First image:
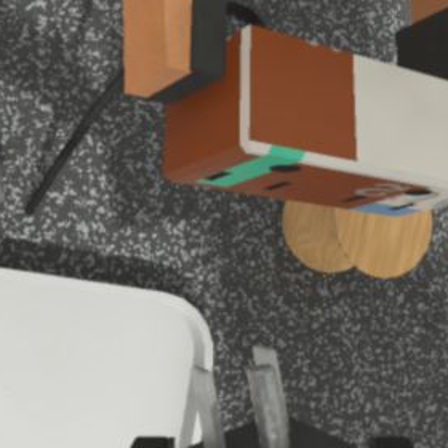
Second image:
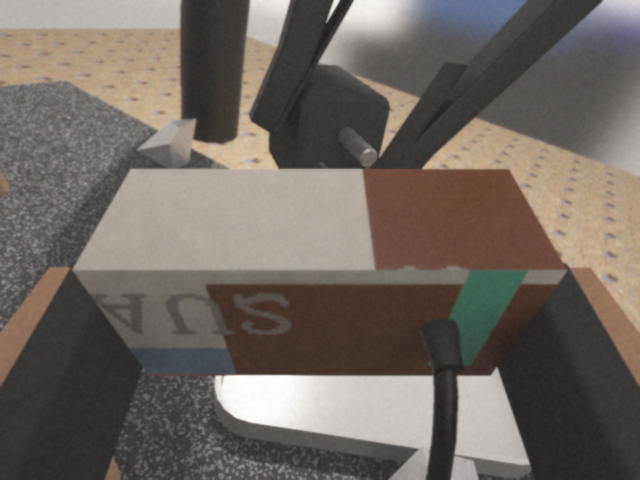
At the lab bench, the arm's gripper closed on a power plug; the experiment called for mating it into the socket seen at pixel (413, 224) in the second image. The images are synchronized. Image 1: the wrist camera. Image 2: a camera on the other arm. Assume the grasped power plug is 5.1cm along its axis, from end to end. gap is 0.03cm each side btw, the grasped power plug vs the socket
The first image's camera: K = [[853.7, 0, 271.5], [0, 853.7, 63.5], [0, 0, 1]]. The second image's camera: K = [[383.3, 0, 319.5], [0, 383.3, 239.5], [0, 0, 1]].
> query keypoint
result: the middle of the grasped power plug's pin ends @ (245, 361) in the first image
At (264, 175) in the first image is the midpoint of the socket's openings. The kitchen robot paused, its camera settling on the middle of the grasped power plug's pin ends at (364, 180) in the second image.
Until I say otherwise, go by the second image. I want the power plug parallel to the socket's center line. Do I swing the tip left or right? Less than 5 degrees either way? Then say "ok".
left

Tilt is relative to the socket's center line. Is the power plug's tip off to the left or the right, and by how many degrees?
The right, 20.4°

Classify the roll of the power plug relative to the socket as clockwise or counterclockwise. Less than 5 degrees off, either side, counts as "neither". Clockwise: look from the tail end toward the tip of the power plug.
counterclockwise

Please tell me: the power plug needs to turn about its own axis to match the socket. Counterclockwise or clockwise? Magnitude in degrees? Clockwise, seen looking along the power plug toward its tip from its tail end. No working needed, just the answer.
clockwise, 8.8 degrees

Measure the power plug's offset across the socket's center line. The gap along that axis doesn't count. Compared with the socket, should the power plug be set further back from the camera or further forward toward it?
Further forward

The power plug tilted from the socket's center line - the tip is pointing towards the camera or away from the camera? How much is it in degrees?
towards, 2.7 degrees

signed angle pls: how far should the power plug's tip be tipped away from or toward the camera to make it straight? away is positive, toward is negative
+2.7°
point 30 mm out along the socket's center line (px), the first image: (264, 359)
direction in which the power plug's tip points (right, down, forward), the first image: [-0.19, -0.98, 0.07]
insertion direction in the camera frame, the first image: [0.00, -0.93, 0.37]
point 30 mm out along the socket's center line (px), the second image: (391, 134)
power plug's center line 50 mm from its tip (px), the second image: (305, 113)
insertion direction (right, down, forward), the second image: [0.00, 0.72, -0.70]
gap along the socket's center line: 29.8 mm
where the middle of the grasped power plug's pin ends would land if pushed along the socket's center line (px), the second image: (376, 271)
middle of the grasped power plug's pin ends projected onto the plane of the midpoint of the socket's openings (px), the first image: (247, 192)
